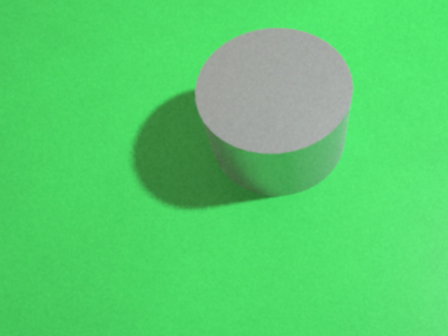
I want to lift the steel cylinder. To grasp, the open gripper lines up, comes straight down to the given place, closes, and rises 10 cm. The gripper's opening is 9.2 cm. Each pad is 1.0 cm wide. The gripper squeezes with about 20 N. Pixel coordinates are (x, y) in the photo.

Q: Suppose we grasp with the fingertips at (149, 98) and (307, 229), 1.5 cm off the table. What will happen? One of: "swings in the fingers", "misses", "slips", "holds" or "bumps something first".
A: slips
